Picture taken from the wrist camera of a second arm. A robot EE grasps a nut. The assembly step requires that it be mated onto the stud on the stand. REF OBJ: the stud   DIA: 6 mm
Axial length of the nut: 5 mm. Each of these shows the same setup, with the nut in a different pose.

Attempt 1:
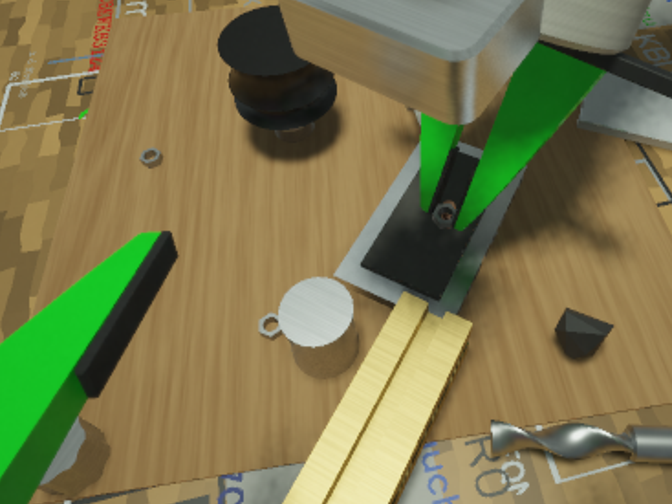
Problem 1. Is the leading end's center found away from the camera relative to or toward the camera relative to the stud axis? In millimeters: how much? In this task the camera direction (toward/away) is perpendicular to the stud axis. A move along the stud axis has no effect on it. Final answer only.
9.1 mm toward

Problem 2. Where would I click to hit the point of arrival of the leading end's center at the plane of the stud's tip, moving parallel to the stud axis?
[444, 221]

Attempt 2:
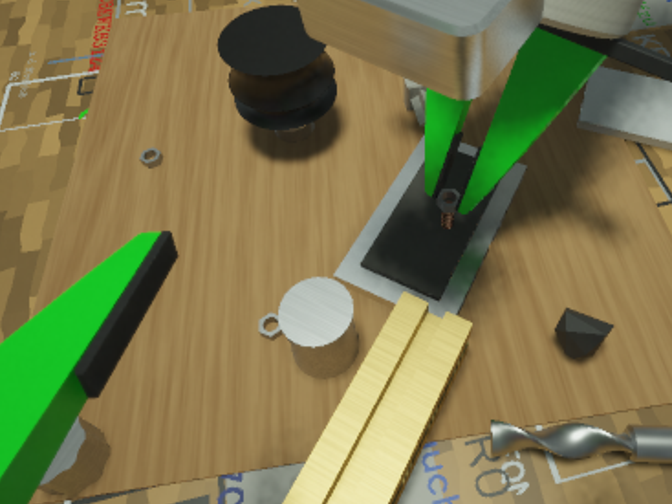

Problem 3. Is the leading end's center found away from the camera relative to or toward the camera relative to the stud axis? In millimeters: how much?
0.0 mm

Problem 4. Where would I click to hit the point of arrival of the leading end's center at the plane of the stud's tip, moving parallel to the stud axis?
[448, 205]

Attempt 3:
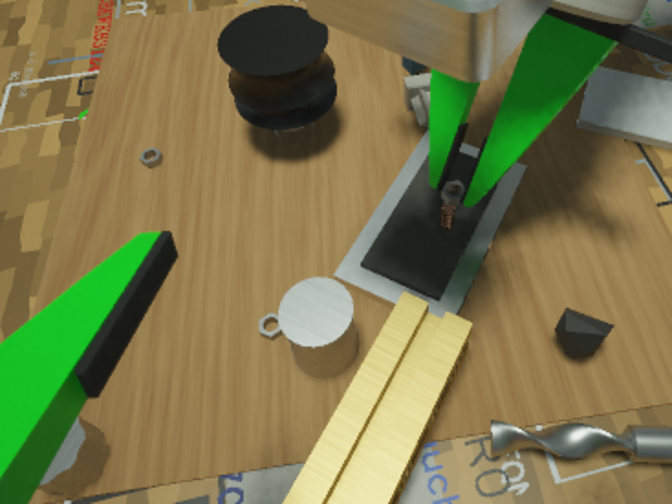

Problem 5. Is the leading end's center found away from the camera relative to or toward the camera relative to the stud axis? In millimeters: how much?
0.7 mm toward

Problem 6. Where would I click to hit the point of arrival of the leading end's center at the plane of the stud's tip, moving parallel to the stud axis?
[452, 207]

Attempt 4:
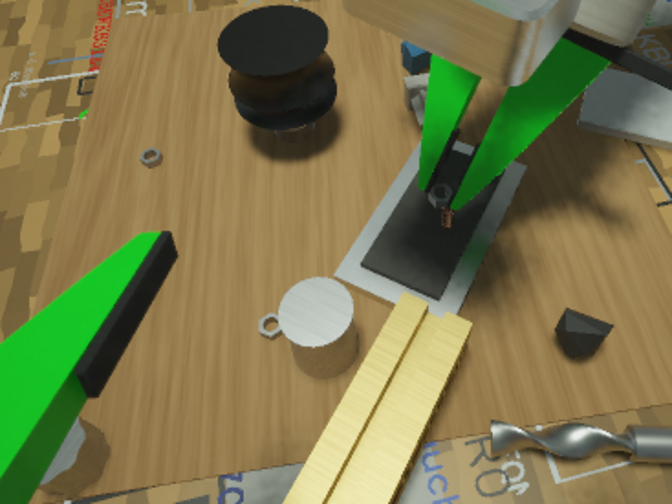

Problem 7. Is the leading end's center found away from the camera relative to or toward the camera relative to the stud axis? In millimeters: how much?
2.3 mm away

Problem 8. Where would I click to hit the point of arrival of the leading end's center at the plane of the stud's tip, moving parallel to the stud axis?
[440, 200]

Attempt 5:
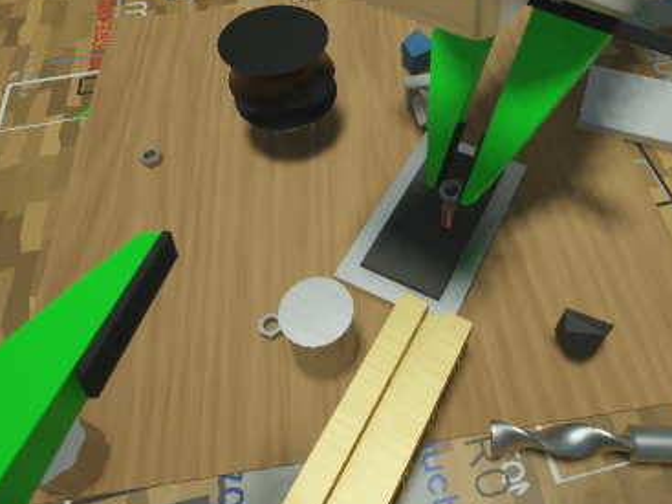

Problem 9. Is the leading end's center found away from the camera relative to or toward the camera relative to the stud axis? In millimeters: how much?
1.1 mm away

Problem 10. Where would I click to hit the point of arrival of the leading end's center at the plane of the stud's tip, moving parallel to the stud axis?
[450, 203]

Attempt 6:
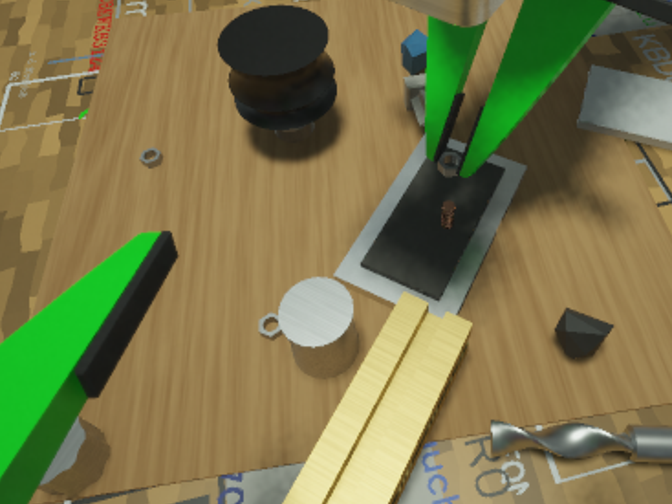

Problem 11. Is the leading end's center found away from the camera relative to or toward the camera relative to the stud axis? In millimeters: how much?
7.8 mm away

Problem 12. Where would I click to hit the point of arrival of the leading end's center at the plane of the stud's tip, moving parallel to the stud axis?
[448, 191]

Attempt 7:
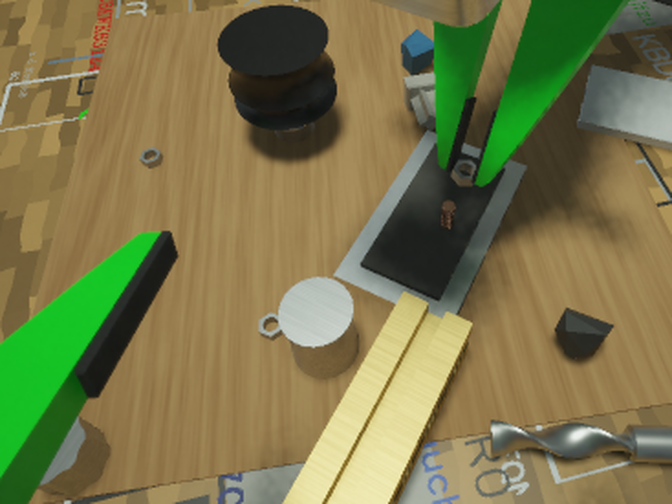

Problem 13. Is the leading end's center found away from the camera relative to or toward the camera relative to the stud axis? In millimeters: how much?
2.2 mm toward

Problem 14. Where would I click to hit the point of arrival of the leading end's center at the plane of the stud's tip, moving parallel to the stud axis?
[460, 210]

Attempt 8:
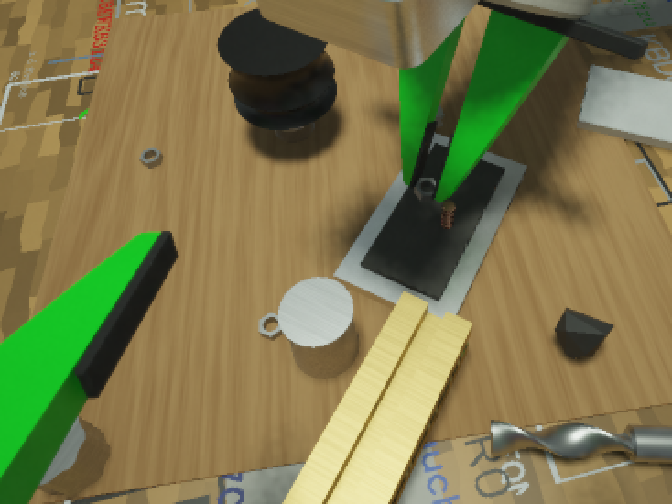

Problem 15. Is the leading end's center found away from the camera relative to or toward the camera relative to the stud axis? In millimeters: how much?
5.6 mm away

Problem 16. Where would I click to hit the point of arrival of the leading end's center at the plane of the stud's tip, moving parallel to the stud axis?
[426, 194]
